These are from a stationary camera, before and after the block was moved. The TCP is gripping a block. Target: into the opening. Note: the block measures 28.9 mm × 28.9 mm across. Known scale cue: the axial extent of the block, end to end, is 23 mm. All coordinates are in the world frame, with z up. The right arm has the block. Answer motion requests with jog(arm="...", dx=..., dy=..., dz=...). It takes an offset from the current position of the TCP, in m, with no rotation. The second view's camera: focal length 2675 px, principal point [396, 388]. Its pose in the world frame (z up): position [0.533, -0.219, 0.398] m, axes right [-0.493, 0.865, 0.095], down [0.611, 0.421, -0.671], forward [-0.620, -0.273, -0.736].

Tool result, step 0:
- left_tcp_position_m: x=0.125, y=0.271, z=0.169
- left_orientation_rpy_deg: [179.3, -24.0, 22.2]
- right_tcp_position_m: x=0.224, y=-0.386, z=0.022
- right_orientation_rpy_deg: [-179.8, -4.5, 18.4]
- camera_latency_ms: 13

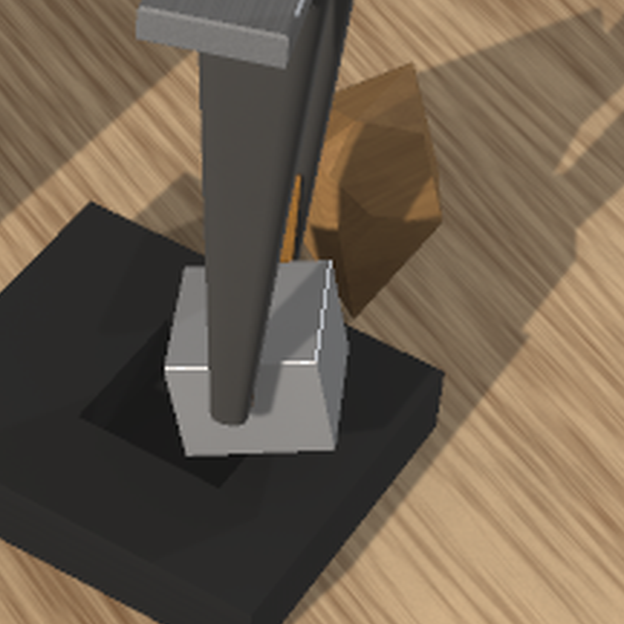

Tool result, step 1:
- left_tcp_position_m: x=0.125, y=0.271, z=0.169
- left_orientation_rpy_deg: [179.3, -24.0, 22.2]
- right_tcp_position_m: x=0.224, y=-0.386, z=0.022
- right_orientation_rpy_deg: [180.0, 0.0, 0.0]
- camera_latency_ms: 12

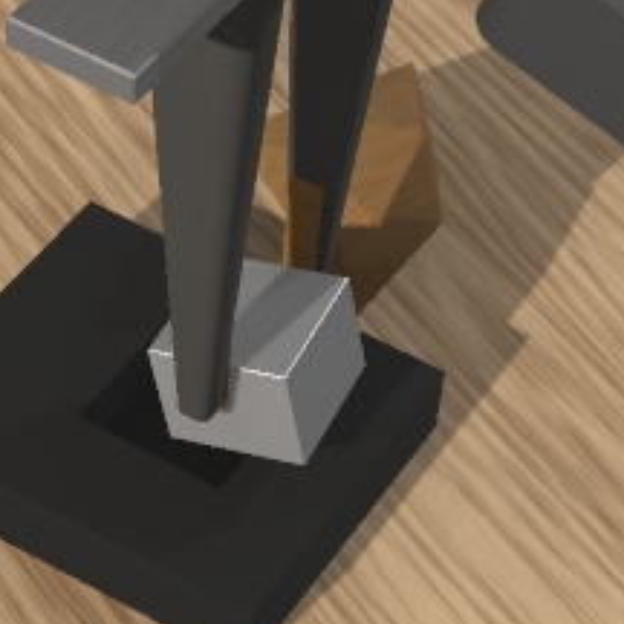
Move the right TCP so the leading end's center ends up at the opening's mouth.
jog(arm="right", dx=0.005, dy=-0.014, dz=-0.004)
